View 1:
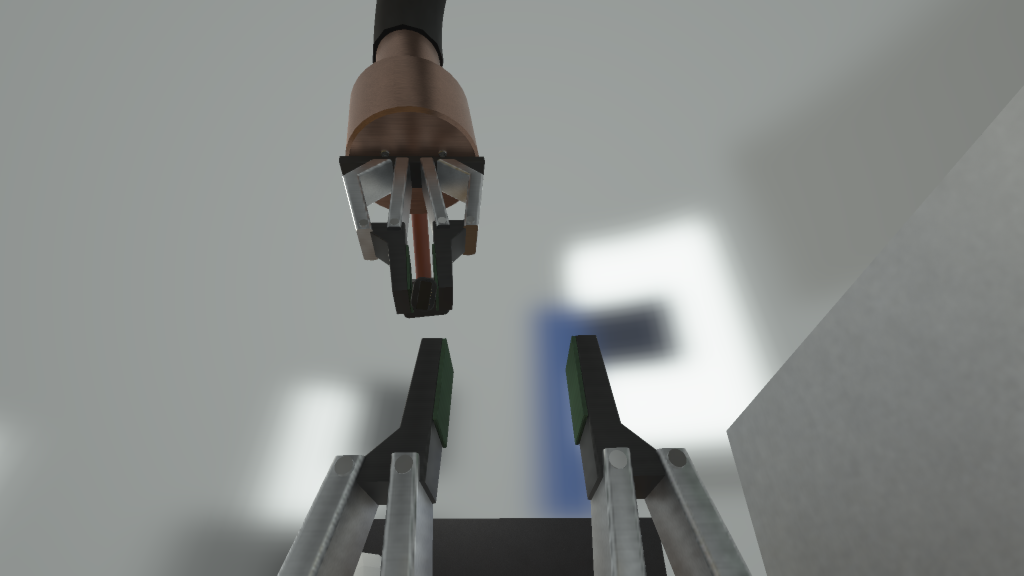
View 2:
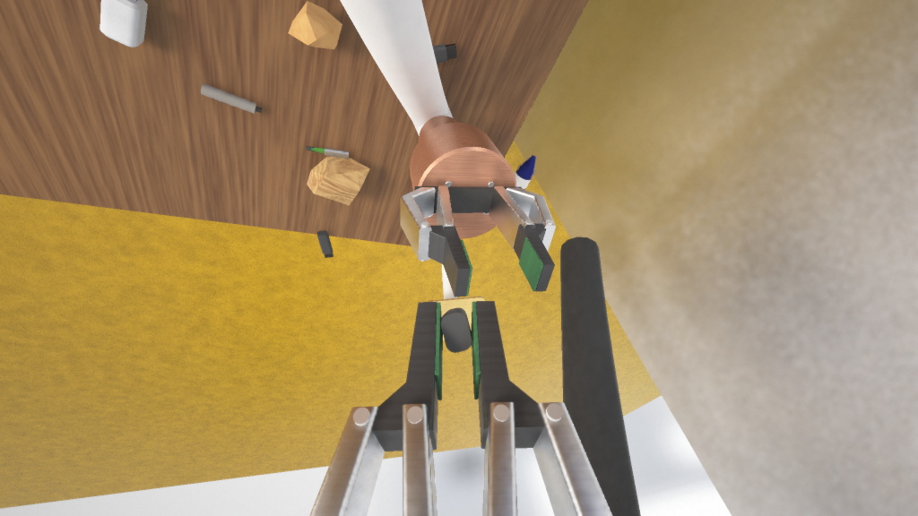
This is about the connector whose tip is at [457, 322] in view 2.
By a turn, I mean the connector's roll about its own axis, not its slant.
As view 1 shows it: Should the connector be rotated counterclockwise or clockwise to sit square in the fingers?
counterclockwise
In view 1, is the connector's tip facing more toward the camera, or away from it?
toward
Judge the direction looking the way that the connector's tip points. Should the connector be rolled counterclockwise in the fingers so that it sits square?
no
